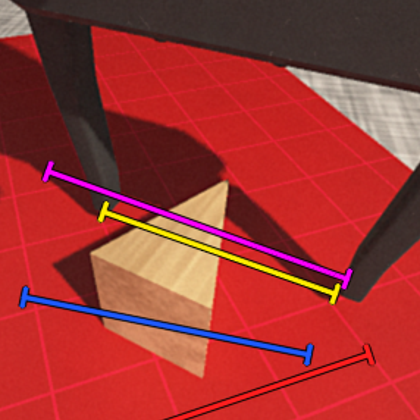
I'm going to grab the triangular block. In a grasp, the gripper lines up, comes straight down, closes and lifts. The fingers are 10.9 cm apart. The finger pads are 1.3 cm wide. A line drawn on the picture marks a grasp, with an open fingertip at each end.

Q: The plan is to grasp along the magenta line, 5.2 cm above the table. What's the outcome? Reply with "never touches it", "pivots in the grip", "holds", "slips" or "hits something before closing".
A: never touches it
